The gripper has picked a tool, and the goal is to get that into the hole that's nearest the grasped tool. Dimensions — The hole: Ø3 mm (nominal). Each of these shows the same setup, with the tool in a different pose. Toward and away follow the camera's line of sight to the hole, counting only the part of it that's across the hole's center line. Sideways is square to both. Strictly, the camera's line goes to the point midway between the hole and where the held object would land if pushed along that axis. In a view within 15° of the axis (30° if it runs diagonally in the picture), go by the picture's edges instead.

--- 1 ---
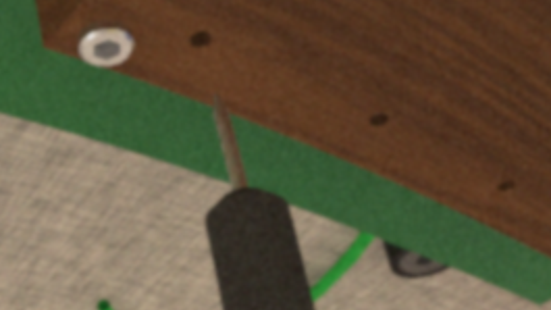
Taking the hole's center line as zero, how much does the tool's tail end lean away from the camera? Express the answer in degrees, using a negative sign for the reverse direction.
0
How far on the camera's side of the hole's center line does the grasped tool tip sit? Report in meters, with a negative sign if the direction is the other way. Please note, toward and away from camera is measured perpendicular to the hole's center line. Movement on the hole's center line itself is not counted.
-0.0001
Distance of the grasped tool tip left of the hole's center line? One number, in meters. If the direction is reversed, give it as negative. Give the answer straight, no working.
0.0000
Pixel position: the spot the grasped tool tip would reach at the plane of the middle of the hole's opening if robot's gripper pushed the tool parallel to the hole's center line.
[201, 40]

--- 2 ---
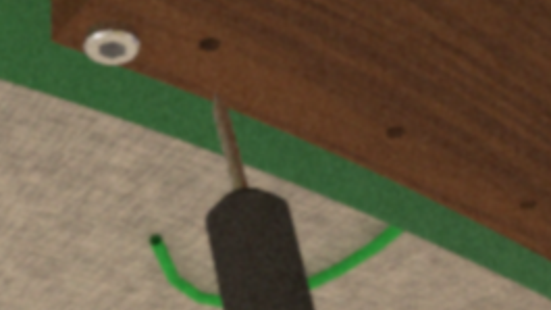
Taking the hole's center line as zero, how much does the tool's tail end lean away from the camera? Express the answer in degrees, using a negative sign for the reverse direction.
-4
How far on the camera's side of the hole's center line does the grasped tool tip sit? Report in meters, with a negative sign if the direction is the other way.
0.0000
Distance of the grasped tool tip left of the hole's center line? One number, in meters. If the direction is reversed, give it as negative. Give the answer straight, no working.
-0.0001
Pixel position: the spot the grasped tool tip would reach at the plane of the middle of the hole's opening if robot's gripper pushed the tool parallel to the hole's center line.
[210, 45]

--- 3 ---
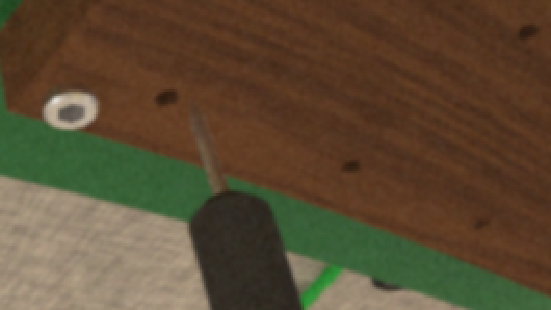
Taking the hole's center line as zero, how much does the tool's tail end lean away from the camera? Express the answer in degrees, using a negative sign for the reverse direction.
0
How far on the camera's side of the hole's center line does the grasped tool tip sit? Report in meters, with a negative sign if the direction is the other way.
0.0014
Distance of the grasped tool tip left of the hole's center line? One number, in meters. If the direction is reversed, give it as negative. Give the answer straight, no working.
-0.0028
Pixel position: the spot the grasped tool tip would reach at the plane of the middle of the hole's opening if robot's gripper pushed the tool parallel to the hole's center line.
[186, 86]

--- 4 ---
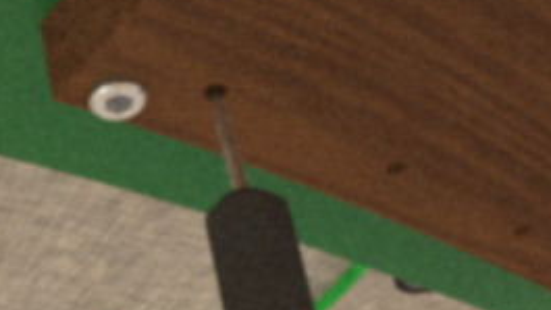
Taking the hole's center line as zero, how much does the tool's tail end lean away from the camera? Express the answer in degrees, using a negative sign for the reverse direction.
0
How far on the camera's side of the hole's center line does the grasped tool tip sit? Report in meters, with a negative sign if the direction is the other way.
0.0000
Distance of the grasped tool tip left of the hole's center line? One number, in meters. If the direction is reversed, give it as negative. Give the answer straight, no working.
0.0000
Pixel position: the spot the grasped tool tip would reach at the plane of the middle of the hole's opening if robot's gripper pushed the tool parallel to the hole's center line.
[215, 92]
